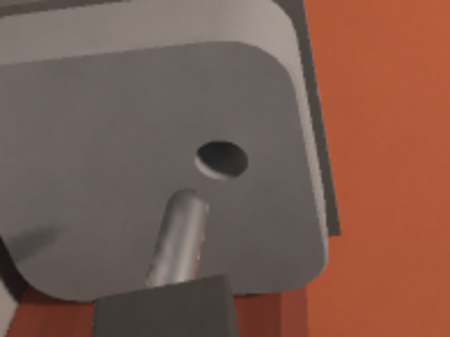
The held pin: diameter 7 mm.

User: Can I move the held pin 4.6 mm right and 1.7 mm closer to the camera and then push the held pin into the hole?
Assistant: Not yet. Swing the held pin's rear end 4° right and 4° closer to the camera, pivoting on its tip. Then make that move, and push it straight in.
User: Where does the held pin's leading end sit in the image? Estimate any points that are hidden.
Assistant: (190, 193)
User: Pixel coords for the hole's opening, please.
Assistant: (221, 160)
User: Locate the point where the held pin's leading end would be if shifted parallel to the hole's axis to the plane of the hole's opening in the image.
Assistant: (194, 163)
